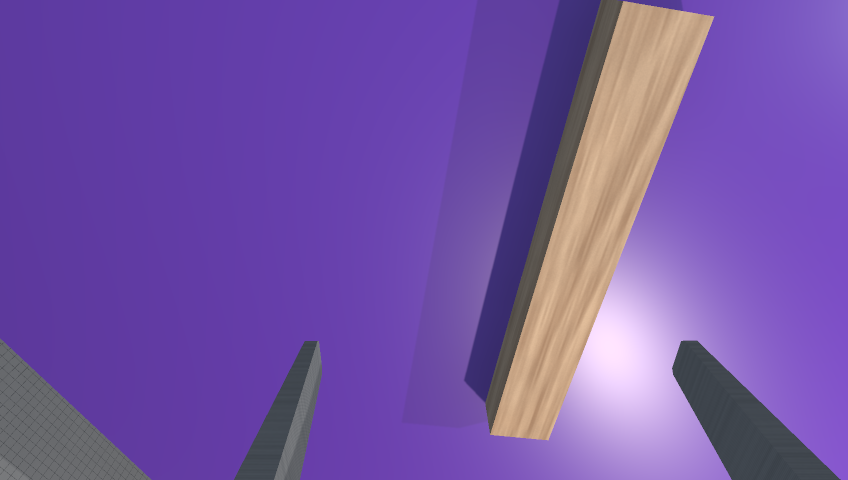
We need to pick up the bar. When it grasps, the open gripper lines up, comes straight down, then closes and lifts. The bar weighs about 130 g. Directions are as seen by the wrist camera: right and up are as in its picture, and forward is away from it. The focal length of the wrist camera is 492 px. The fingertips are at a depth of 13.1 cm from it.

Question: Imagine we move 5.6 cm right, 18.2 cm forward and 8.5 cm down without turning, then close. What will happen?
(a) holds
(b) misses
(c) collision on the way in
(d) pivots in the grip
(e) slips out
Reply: e

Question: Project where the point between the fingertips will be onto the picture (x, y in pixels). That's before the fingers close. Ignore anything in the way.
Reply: (544, 422)

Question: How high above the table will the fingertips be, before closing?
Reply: 0.9 cm

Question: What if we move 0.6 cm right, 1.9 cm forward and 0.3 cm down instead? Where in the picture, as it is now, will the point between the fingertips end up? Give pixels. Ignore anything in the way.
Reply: (510, 350)

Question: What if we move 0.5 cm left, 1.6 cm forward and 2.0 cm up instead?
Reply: (473, 274)

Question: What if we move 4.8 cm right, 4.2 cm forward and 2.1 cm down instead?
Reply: (618, 387)

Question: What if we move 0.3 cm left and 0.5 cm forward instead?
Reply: (486, 350)

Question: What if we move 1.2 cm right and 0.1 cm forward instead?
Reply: (544, 353)

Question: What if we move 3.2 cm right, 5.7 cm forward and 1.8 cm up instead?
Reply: (559, 272)
